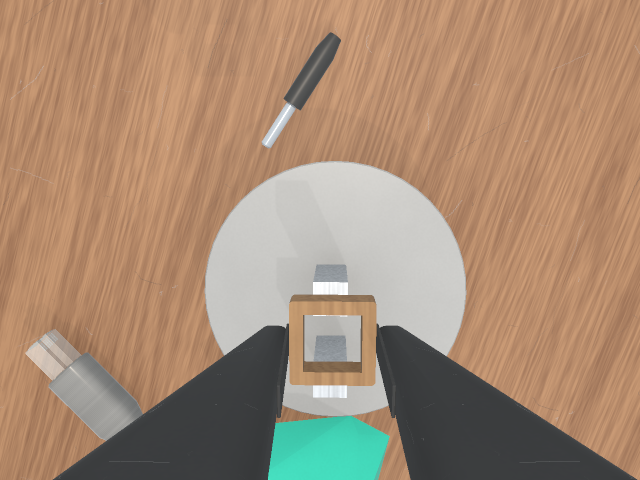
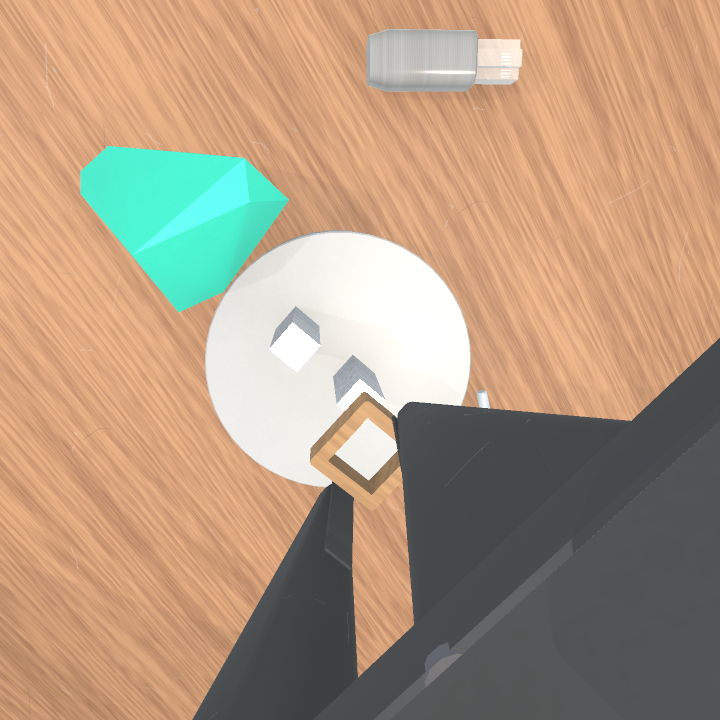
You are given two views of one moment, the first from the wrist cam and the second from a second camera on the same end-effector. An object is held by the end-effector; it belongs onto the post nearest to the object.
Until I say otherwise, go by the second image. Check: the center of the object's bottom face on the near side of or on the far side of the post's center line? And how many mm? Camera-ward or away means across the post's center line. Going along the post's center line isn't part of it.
Near side, 0.4 mm

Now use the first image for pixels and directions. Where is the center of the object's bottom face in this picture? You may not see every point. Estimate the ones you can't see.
(332, 334)

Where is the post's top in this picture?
(330, 299)

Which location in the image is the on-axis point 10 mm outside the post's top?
(330, 308)

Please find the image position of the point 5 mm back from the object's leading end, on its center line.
(332, 341)

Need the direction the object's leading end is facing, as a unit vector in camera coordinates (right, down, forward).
[0.03, -0.13, 0.99]

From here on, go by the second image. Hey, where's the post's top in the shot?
(361, 402)

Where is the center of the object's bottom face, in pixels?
(366, 444)

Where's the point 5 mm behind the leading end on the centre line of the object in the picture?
(368, 453)

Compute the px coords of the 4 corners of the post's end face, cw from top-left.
(359, 378), (385, 400), (362, 425), (336, 404)

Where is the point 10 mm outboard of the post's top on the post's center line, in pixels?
(364, 414)

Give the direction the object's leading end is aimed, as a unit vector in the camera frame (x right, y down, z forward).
[-0.08, -0.26, 0.96]

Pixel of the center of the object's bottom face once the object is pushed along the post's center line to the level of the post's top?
(356, 402)

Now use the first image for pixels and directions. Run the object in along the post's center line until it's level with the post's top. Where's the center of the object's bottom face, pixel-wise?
(333, 302)
